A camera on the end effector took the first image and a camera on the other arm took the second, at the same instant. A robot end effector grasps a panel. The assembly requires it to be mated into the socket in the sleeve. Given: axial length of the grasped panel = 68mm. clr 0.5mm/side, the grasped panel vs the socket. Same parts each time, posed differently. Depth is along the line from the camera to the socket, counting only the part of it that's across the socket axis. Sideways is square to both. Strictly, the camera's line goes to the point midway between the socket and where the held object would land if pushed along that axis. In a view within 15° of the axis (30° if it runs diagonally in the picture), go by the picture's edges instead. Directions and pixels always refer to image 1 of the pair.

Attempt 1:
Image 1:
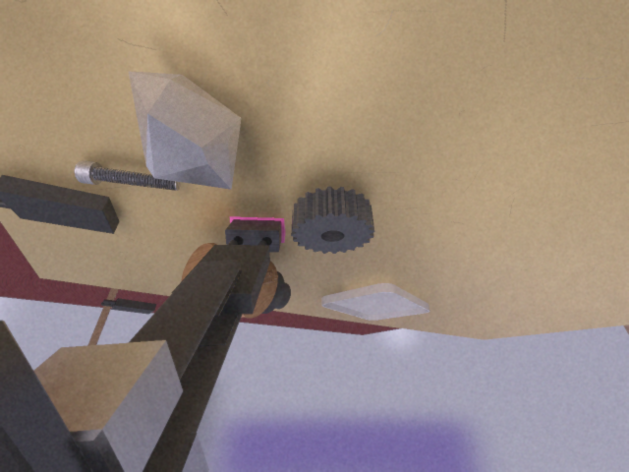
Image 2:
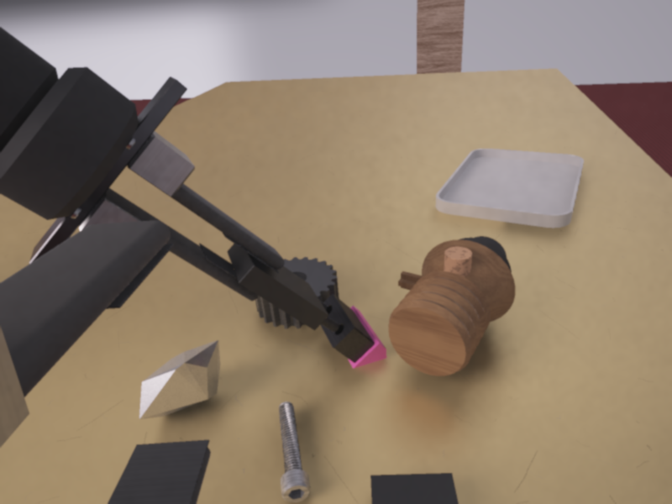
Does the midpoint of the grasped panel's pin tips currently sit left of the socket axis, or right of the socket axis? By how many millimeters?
left, 1.9 mm

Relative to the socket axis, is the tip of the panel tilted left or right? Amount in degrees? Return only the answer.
right, 2°

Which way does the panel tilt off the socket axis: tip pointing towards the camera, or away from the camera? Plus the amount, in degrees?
away, 3°

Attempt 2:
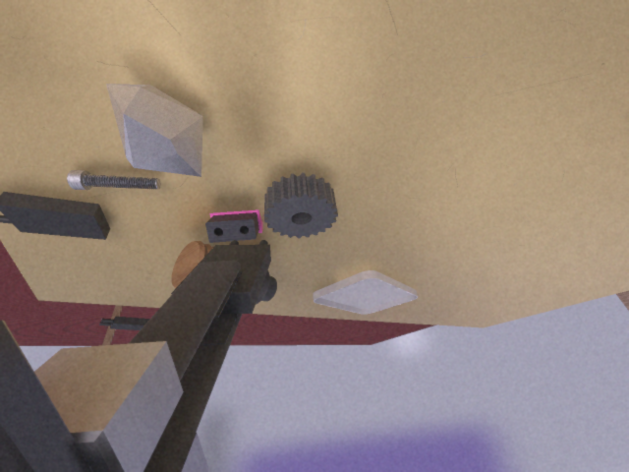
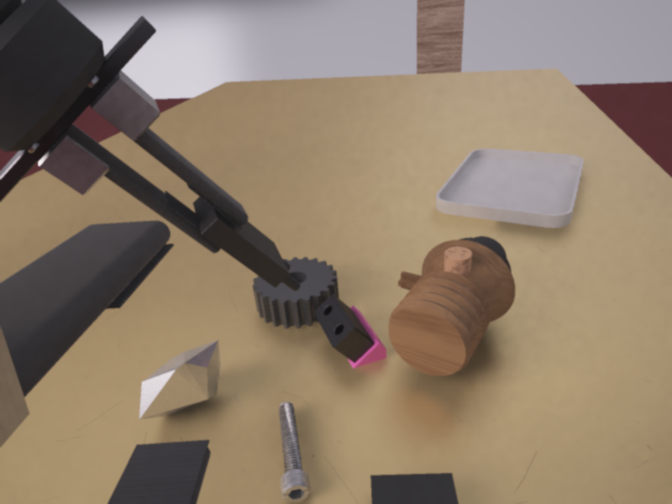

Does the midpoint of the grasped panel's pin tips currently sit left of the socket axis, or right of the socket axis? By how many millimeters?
right, 15.7 mm

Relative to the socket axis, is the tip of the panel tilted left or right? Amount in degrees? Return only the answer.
right, 4°

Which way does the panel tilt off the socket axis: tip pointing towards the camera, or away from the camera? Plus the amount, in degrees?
towards, 3°

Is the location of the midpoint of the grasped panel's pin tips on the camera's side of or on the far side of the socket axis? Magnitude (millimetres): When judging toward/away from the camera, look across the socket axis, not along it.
camera's side, 10.5 mm

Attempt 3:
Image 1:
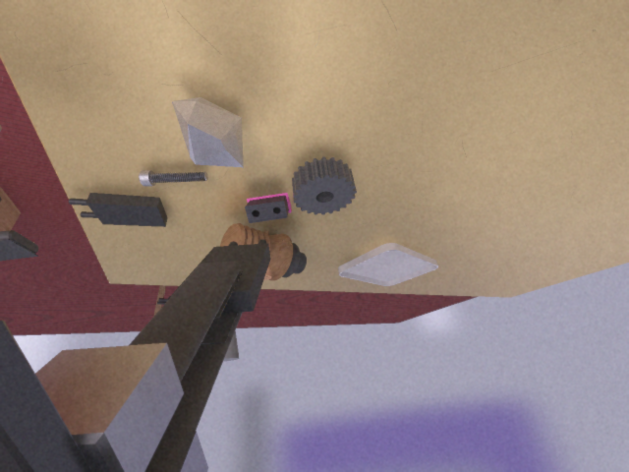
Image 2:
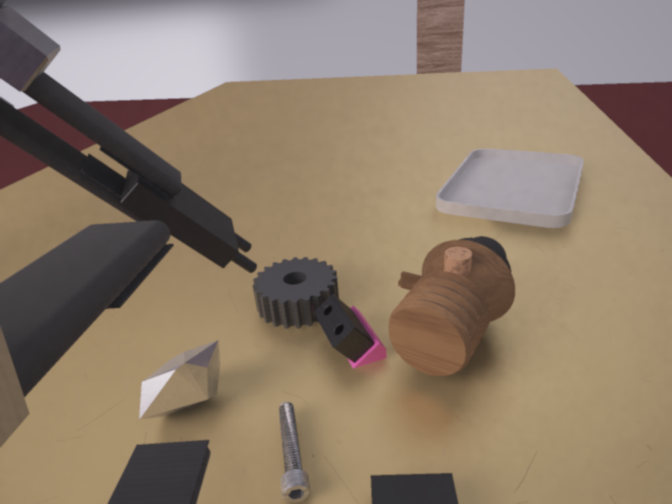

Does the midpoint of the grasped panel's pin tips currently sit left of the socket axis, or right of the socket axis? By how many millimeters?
left, 2.1 mm

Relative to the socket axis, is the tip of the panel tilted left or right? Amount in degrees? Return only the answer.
right, 2°

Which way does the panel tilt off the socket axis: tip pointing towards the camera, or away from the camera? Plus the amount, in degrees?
away, 2°

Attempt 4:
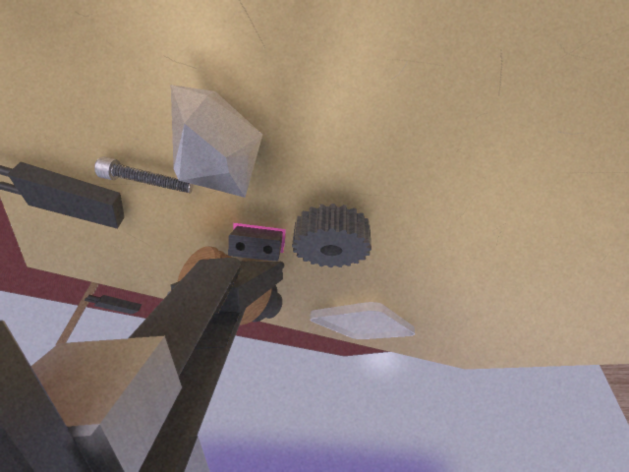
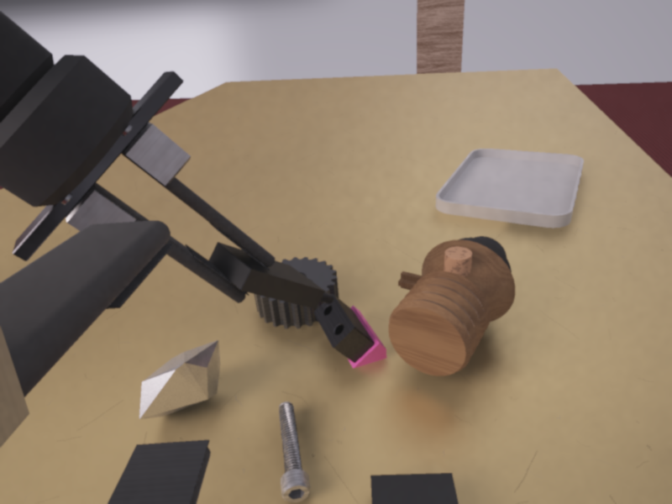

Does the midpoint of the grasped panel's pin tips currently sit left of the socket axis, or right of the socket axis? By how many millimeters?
right, 13.2 mm

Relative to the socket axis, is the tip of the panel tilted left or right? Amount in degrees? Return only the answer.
right, 19°

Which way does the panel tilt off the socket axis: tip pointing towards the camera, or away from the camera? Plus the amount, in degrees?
away, 8°

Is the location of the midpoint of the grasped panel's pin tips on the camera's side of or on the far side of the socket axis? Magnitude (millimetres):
far side, 2.2 mm

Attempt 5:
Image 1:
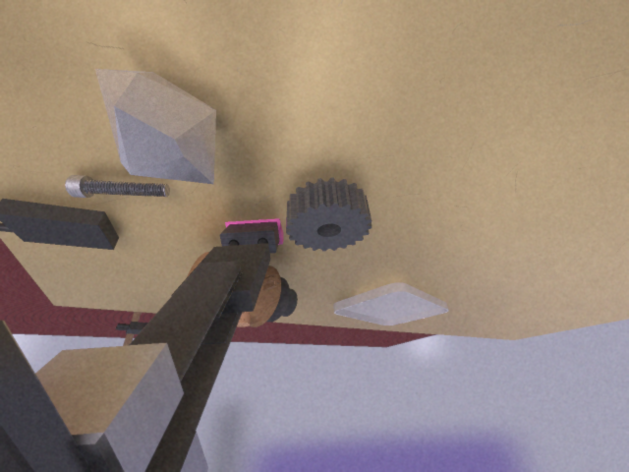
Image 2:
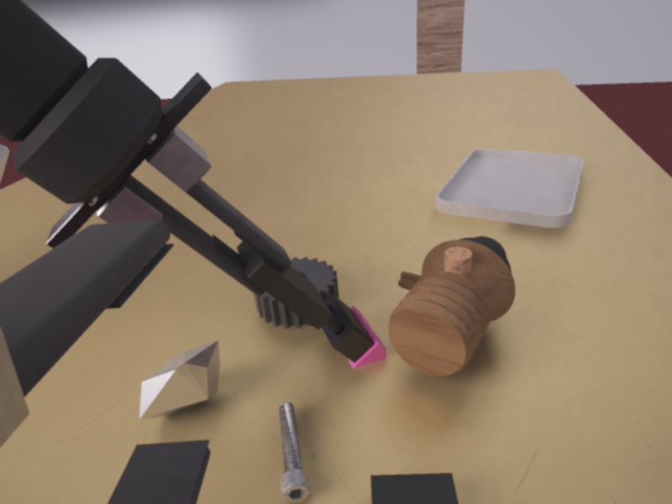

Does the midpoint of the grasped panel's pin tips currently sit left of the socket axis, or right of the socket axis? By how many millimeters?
0.0 mm

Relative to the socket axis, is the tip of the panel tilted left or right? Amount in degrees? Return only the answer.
0°

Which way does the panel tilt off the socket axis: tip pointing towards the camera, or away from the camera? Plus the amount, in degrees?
0°

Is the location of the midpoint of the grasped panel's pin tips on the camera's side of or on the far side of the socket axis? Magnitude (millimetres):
0.0 mm

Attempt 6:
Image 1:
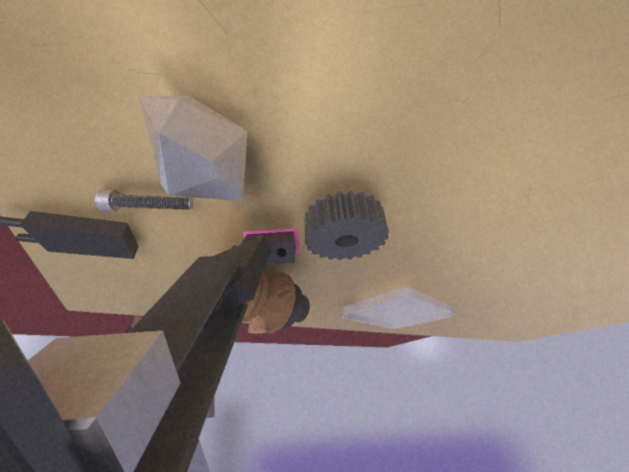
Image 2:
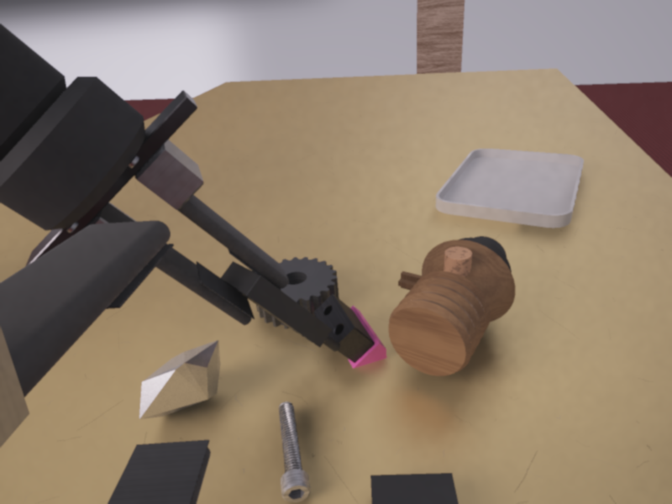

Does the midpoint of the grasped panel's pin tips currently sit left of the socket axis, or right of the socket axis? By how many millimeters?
left, 14.9 mm

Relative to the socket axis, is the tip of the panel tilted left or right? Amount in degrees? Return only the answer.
0°

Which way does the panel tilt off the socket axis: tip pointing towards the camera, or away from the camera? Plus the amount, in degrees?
0°

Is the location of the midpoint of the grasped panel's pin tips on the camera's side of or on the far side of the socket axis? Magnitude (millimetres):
camera's side, 1.9 mm
